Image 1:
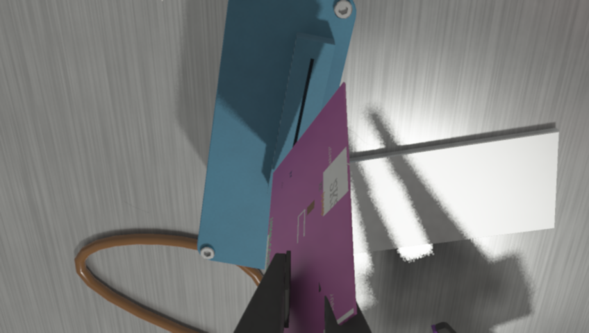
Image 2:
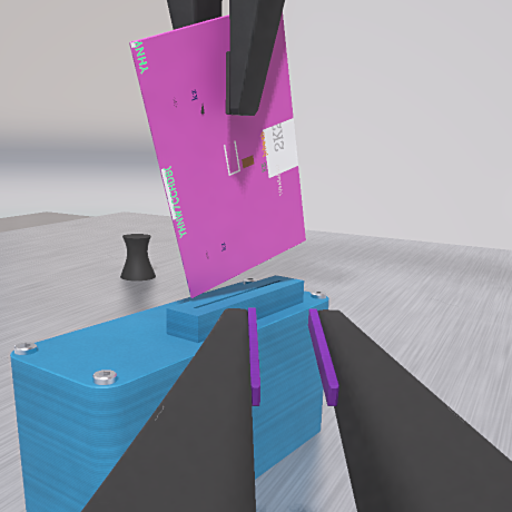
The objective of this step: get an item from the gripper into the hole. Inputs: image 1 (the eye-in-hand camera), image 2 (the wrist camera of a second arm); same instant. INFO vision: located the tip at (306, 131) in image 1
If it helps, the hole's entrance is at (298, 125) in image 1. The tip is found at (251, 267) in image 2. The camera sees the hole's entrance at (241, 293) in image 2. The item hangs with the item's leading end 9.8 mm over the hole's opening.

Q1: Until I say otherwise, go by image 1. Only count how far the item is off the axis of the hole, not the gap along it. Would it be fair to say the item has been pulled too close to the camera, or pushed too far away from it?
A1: pulled
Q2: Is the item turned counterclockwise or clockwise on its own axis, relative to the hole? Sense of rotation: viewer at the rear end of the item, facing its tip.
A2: Clockwise
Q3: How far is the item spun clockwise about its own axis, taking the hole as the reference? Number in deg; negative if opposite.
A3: +18.2
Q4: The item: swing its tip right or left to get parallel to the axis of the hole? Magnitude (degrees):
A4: 0.2° left
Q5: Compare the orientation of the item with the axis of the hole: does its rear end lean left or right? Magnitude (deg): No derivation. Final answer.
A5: 0.2° left
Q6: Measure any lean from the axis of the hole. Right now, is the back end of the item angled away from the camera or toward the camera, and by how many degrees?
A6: Away from the camera, 20.7 degrees
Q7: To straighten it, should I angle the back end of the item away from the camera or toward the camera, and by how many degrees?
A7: Toward the camera, 20.7 degrees
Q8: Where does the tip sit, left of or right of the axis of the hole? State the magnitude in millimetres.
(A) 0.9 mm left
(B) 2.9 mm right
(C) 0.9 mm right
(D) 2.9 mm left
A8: B
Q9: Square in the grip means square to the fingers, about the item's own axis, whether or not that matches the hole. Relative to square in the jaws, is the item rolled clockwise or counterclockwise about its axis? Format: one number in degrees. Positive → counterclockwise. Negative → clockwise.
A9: -28.5
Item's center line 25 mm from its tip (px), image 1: (304, 181)
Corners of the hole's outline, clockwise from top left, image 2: (194, 307), (278, 280), (281, 281), (197, 307)
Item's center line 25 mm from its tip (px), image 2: (241, 207)
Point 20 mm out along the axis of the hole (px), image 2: (242, 241)
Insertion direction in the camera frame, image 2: [-0.03, 0.95, 0.30]
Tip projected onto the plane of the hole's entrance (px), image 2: (250, 293)
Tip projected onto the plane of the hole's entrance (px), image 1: (306, 121)
